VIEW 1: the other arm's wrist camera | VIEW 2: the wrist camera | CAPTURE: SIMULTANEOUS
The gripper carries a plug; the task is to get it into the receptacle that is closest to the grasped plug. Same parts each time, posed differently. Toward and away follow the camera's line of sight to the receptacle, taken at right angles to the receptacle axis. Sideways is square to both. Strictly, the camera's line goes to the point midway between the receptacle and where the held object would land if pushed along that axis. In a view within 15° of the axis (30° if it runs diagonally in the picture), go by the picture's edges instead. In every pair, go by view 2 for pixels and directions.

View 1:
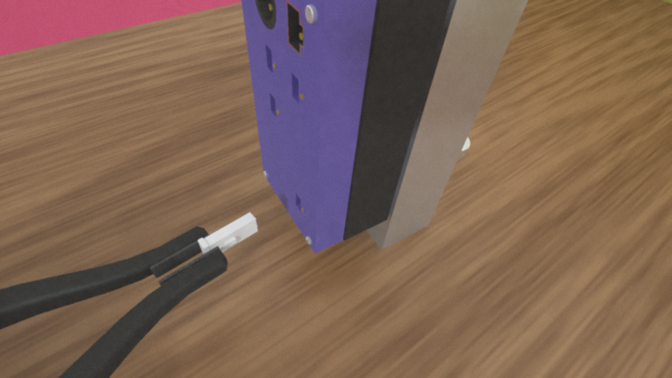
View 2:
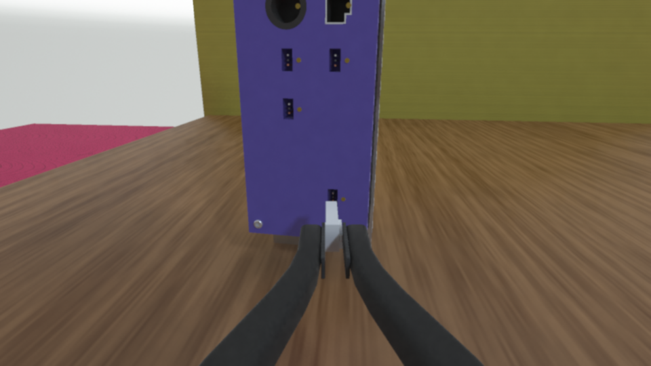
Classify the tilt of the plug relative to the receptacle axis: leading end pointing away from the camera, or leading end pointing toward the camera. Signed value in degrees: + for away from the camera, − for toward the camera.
3
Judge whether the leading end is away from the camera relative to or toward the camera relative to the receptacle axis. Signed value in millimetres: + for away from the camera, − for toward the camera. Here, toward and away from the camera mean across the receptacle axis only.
-3.9
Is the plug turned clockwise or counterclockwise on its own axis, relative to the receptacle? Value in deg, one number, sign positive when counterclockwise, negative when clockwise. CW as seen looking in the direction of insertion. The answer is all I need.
1
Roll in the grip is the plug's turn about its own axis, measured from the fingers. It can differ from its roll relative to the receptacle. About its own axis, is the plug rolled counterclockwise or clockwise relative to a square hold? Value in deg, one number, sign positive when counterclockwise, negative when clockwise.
0
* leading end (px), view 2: (331, 211)
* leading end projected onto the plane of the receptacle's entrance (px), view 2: (338, 192)
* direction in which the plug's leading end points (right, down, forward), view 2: [0.00, -0.32, 0.95]

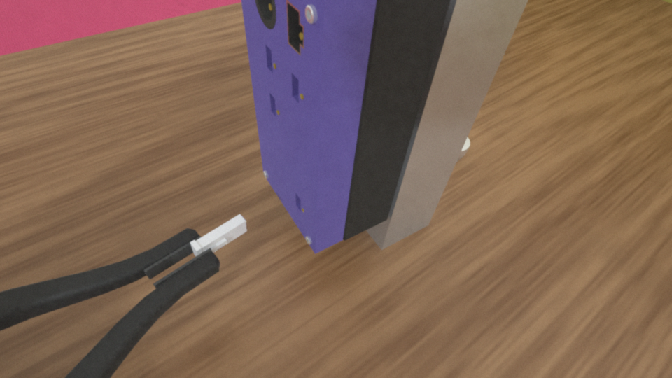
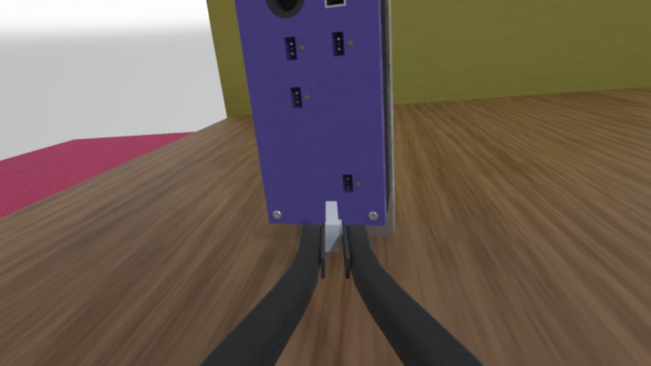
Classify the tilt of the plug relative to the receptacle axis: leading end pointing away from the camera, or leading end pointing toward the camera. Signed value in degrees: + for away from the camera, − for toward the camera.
7
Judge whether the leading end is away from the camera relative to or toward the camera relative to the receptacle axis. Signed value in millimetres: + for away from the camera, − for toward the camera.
3.5
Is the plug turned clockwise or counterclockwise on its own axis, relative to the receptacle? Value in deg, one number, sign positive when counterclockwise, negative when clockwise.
-5
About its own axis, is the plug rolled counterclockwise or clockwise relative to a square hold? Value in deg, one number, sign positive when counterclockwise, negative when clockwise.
0
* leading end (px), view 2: (331, 211)
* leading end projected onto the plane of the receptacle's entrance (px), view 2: (341, 188)
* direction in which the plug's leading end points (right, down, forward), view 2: [0.00, -0.32, 0.95]

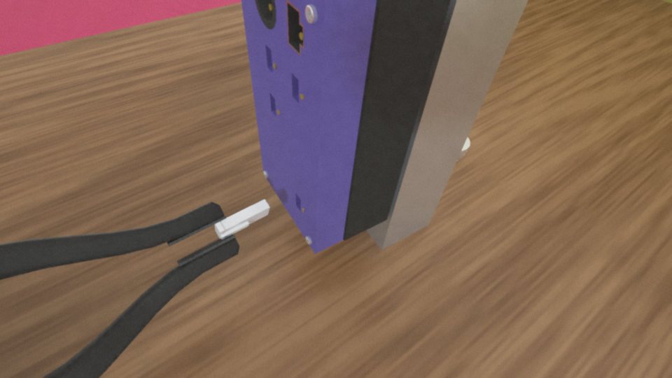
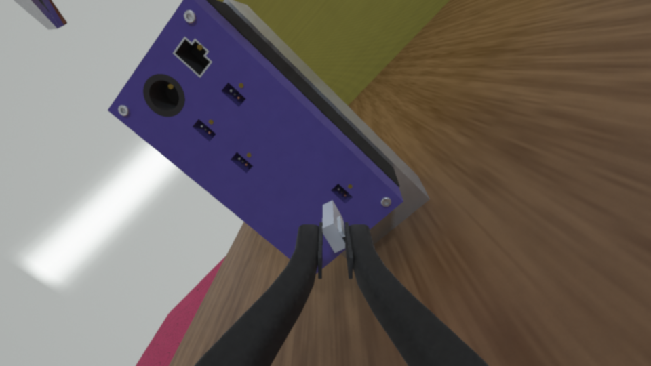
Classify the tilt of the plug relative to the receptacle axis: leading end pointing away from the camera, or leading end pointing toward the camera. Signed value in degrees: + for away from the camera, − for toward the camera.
4
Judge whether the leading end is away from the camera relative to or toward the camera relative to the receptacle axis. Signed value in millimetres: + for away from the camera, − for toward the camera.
1.8
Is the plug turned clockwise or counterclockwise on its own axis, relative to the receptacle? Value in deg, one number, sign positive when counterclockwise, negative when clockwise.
-18
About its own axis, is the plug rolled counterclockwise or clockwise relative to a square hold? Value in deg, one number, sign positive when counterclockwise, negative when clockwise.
28
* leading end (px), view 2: (332, 211)
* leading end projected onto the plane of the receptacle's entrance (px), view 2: (334, 196)
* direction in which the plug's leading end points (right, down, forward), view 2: [0.00, -0.32, 0.95]

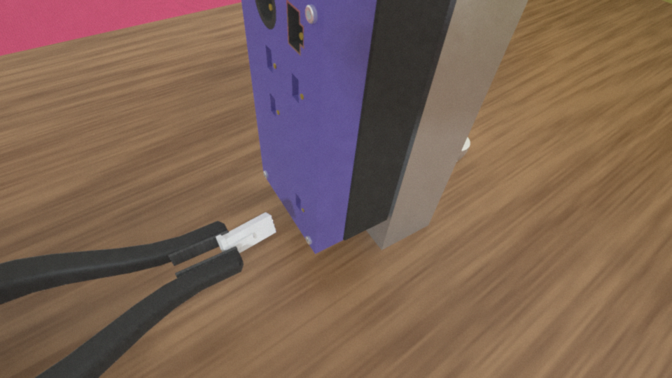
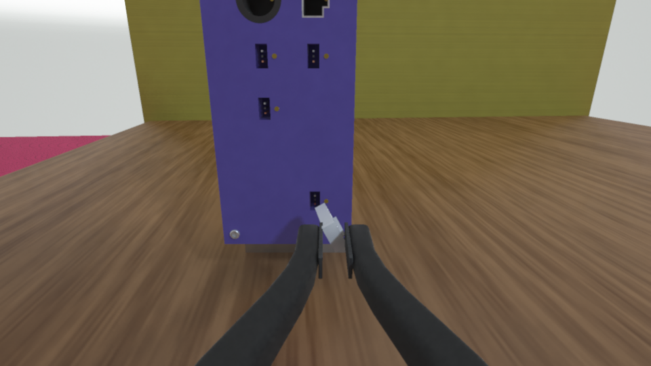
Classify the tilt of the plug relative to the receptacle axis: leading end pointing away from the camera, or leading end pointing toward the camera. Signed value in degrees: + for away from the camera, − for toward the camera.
4
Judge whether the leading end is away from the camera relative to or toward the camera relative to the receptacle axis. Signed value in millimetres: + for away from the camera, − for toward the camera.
-0.6
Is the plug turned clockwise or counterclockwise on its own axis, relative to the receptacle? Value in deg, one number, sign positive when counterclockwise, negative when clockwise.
27
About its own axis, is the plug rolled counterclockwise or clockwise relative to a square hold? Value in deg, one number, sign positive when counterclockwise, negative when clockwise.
27
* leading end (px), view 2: (324, 214)
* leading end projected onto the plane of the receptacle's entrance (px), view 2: (324, 200)
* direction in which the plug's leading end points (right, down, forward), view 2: [-0.16, -0.25, 0.96]

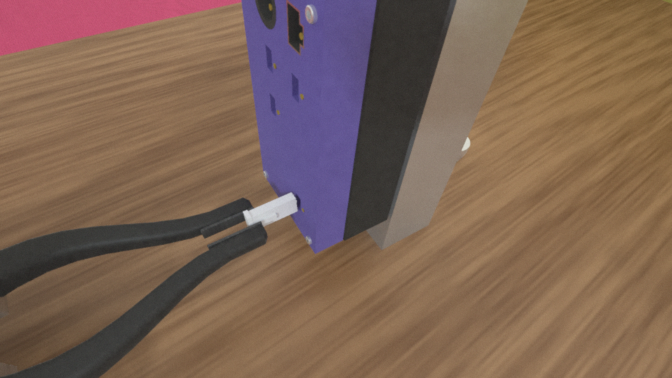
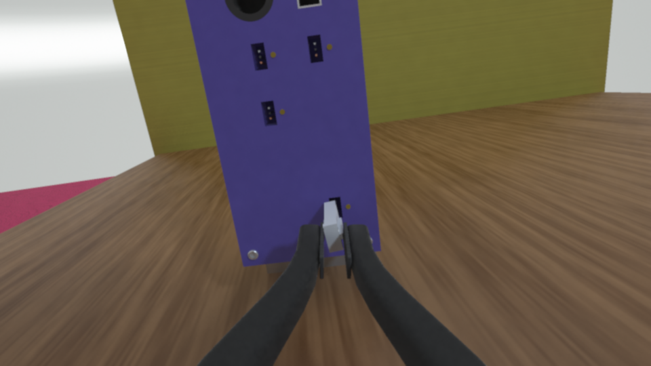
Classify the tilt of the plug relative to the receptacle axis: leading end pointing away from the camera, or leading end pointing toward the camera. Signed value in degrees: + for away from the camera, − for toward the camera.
-2
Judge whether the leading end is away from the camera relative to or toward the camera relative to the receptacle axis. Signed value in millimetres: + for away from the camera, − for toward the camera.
1.0
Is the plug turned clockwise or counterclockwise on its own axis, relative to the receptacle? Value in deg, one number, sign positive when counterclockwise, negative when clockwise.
6
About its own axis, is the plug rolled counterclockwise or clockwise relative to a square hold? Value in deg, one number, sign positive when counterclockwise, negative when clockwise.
13
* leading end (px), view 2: (331, 211)
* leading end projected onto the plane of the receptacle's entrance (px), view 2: (331, 210)
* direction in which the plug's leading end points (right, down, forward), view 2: [0.00, -0.32, 0.95]

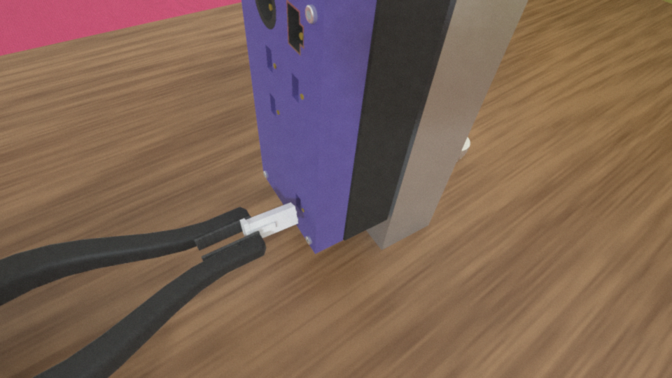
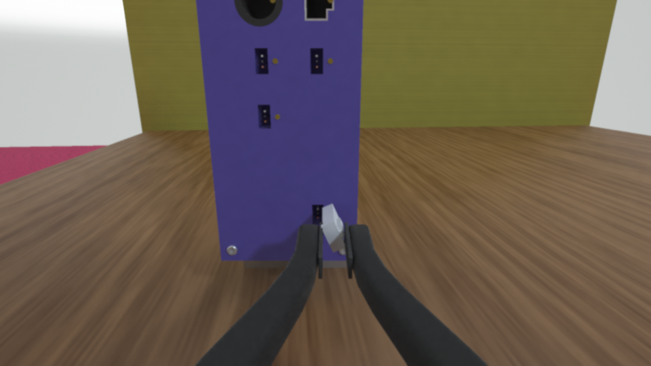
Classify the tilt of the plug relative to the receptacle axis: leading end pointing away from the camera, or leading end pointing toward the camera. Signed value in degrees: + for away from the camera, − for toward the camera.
3
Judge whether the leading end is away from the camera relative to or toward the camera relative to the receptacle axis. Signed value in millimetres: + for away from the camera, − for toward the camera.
-1.8
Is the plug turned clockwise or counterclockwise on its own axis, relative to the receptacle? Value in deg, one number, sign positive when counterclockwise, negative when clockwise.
24
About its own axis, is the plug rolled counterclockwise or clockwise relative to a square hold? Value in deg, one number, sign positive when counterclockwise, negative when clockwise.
24
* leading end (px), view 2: (331, 214)
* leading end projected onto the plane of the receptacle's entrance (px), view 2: (331, 210)
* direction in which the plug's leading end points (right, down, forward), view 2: [-0.01, -0.23, 0.97]
